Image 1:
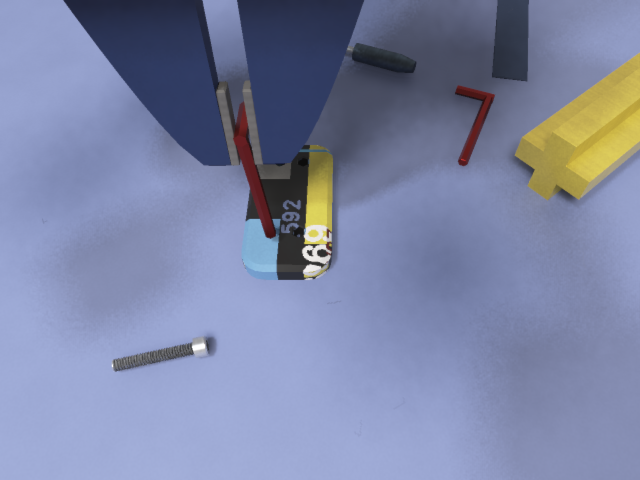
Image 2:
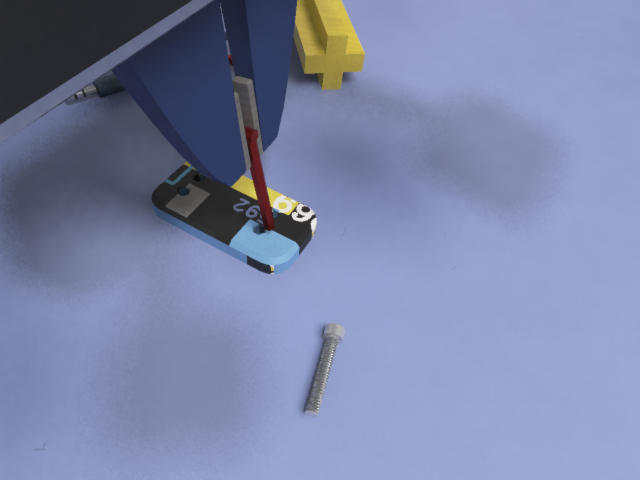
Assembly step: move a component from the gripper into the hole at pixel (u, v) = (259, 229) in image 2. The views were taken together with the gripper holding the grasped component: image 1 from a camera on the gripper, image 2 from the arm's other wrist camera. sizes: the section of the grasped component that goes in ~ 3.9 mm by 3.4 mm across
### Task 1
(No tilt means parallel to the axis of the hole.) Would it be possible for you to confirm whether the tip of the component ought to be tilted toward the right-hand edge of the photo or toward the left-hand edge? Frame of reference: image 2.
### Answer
It ought to be tilted toward the left-hand edge.

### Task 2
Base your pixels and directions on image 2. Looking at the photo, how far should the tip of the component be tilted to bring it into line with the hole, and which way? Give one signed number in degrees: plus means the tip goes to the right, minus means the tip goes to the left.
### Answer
-8.7°

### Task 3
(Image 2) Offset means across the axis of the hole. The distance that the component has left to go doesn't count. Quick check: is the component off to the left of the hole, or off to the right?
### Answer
It's off to the right.

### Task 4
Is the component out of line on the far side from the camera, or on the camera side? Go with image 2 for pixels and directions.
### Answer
On the camera side, 2 mm.
